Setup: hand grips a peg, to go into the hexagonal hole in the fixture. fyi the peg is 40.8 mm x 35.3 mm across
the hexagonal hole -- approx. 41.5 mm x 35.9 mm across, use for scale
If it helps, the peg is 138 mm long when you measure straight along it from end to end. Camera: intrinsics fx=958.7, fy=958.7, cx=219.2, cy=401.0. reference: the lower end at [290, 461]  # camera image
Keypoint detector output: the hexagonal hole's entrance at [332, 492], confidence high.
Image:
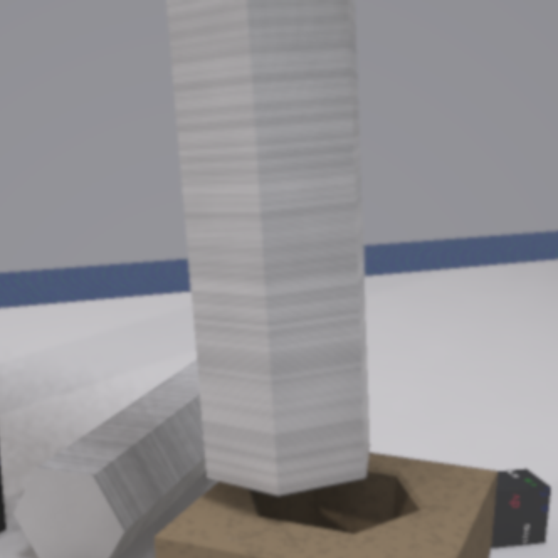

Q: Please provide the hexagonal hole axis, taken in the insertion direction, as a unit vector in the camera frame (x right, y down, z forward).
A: [0.01, 0.95, 0.31]
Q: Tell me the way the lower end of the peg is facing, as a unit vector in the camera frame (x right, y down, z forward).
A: [0.08, 0.96, 0.28]
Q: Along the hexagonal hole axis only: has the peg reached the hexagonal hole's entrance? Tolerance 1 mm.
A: No
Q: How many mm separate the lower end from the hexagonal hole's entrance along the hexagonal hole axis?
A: 7 mm
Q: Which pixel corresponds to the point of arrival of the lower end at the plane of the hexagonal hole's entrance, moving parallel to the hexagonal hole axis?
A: [290, 489]
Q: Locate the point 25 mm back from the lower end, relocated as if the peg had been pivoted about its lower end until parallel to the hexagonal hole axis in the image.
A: [292, 356]
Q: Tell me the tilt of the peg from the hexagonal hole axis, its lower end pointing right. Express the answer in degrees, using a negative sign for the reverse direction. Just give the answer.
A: 4
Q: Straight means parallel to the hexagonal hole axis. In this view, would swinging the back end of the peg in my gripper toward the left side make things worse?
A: Yes
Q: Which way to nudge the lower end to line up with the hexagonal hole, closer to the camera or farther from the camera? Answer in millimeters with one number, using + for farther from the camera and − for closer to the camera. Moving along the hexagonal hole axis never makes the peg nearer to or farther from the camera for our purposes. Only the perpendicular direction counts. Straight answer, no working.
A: -1
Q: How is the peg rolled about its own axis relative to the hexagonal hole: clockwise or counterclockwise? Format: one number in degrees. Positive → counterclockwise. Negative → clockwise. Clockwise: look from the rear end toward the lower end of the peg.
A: -17
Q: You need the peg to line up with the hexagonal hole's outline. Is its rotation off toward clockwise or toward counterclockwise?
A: It's off toward clockwise.
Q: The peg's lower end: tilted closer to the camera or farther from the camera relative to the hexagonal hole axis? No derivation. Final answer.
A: Closer
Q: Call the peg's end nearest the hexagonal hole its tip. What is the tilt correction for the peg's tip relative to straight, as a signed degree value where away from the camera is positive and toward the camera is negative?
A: +2°
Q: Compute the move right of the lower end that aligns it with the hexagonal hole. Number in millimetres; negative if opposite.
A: 10
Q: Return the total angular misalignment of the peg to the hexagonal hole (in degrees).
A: 4
